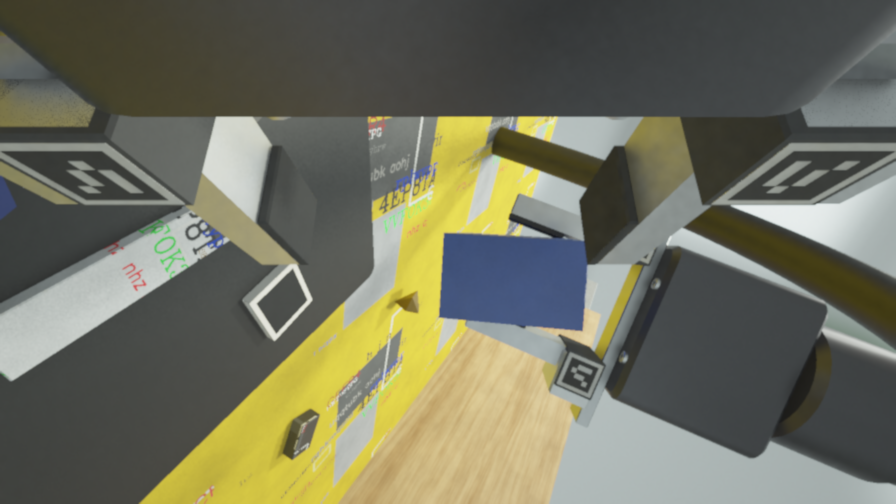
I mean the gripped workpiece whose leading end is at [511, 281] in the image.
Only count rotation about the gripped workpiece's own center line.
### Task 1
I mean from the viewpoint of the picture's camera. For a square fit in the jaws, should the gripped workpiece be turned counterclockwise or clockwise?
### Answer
clockwise
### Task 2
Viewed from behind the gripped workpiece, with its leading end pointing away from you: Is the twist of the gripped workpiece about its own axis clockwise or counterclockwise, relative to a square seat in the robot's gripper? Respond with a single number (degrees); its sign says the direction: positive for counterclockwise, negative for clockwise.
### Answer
-18
